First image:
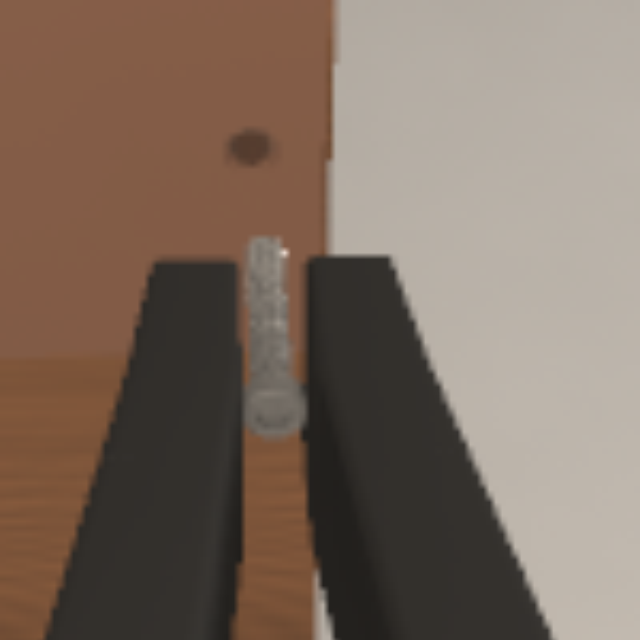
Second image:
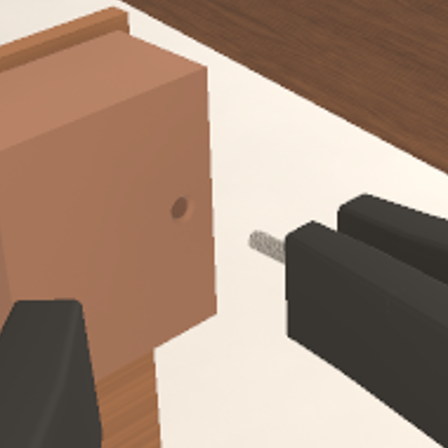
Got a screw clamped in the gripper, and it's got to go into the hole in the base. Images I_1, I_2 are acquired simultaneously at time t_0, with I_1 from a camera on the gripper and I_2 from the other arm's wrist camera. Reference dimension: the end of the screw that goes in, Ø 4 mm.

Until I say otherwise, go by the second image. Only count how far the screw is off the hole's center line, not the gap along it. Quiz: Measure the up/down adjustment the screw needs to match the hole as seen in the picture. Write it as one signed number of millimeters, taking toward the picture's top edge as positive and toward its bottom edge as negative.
-1.2 mm
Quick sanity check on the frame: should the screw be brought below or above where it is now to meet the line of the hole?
Below
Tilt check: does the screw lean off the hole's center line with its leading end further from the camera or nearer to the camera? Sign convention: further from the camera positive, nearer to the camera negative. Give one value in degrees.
0
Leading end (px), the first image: [264, 250]
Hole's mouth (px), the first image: [251, 152]
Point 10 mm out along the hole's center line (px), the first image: [253, 204]
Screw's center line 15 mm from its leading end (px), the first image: [269, 343]
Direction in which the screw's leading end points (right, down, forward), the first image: [-0.02, -0.67, 0.74]
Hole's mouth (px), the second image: [182, 209]
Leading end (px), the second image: [254, 238]
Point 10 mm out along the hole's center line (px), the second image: [217, 226]
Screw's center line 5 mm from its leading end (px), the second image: [273, 247]
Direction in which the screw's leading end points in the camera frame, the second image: [-0.74, -0.42, 0.52]
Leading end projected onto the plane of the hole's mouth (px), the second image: [185, 204]
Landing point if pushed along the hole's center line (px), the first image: [258, 145]
